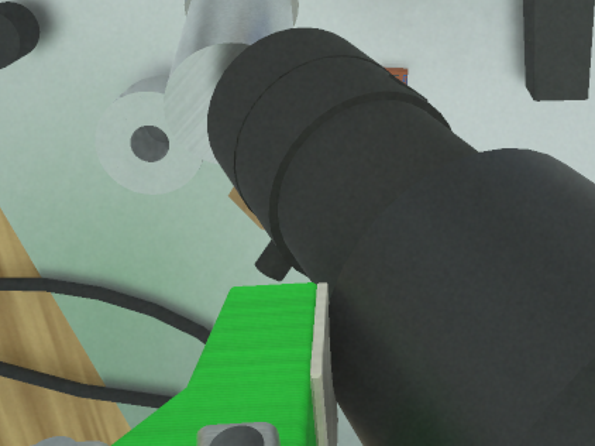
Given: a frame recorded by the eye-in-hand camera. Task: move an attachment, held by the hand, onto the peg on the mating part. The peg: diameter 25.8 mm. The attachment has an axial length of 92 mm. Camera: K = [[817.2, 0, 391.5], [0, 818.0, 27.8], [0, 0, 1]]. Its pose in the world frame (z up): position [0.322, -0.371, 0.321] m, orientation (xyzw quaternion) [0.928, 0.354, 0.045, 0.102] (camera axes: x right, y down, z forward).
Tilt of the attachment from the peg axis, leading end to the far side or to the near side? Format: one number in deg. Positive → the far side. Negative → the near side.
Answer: 2

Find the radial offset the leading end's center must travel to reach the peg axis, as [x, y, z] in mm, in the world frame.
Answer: [-8.0, -8.2, 1.4]

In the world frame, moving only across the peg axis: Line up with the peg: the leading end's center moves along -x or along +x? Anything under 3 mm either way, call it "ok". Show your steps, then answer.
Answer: Move right ≈ -11.5 mm, along [0.77, 0.63, -0.14]
Move to the far side ≈ 1.3 mm, along [0.62, -0.78, -0.11]
x: -11.5 × 0.77 + 1.3 × 0.62 = -8.0 mm
Final answer: -x

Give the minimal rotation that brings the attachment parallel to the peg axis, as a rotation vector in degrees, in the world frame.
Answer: [13, -14, -2]

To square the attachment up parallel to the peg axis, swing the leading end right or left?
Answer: right

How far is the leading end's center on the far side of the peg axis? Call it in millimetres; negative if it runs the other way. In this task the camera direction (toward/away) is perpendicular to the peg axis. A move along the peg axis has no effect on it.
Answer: -1.3

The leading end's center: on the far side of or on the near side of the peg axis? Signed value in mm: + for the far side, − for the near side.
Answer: -1.3
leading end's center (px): [294, 111]
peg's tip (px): [232, 105]
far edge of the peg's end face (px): [232, 165]
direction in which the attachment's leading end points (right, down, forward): [-0.46, -0.29, 0.84]
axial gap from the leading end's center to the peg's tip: 5.5 mm
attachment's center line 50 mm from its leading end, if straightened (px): [305, 276]
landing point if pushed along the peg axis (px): [293, 99]
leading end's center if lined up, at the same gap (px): [231, 118]
